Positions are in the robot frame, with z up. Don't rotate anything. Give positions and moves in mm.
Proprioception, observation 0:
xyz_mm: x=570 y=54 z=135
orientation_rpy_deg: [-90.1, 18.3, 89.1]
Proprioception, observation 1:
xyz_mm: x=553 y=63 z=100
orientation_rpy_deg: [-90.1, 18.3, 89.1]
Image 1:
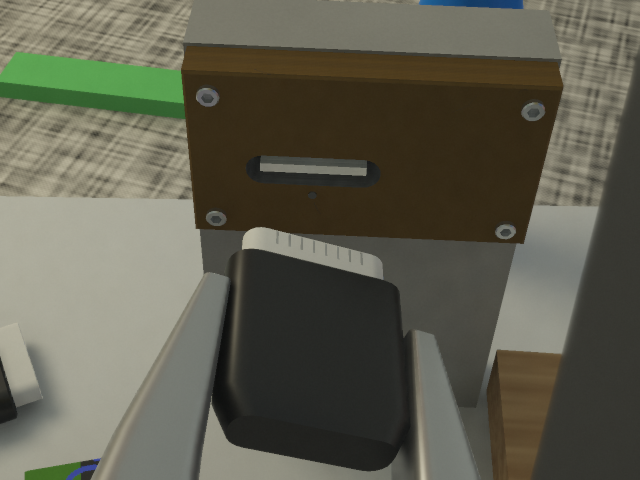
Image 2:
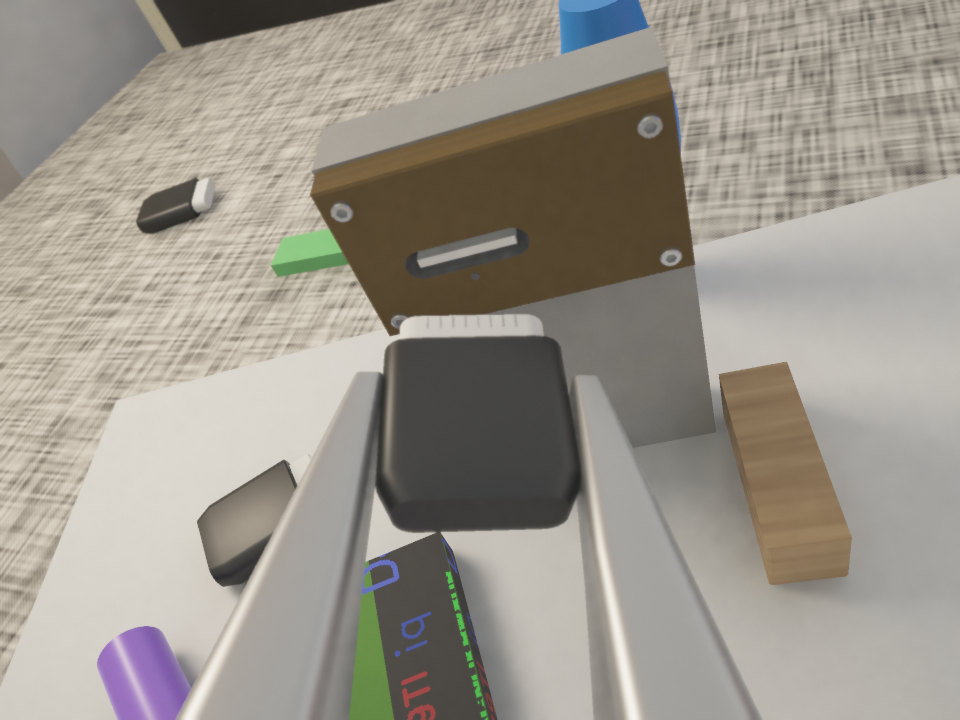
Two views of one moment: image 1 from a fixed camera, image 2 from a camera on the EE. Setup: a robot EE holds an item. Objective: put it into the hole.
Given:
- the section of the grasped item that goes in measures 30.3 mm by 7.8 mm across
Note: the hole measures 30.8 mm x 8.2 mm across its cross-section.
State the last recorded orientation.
[-90.1, 18.3, 89.1]
